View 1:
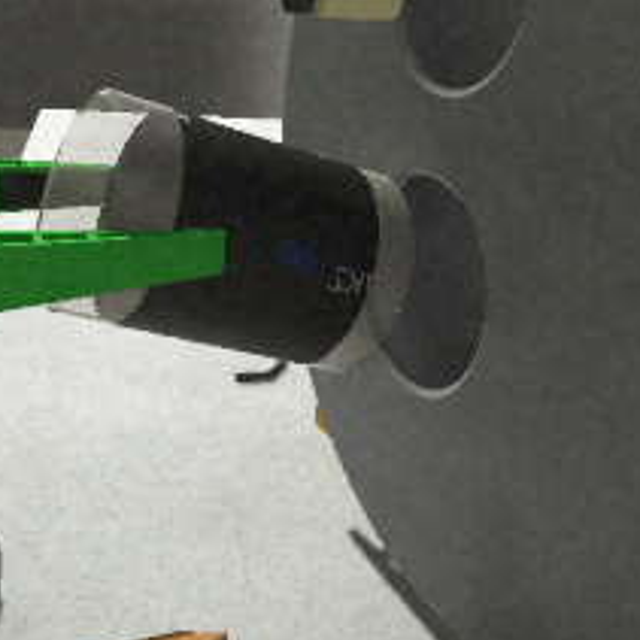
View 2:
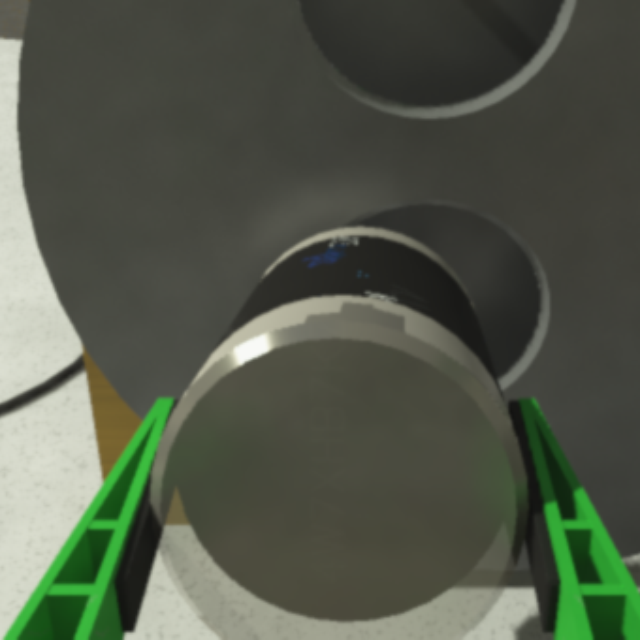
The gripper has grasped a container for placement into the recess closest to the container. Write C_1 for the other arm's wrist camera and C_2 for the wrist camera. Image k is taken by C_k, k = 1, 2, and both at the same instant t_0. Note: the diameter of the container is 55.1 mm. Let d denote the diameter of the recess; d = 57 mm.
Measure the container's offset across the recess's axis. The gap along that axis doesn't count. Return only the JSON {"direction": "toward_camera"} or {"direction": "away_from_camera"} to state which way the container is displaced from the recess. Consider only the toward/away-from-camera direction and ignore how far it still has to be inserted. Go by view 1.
{"direction": "away_from_camera"}

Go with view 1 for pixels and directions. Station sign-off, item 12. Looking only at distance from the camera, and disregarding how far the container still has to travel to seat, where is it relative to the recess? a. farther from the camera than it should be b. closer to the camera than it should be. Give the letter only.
a

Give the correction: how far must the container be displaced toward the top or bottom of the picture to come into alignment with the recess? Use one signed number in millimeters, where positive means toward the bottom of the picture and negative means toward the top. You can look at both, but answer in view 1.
+3.9 mm

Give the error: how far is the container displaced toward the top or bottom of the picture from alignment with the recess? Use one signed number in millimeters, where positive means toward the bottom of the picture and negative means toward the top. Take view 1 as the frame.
-3.9 mm

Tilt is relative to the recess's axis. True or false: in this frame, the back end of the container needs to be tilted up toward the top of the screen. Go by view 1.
False

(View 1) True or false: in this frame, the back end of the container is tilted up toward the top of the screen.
True

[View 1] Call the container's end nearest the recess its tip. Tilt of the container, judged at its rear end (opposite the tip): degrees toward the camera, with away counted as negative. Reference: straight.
5°

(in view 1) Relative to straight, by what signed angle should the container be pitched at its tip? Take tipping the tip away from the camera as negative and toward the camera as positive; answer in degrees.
+5°
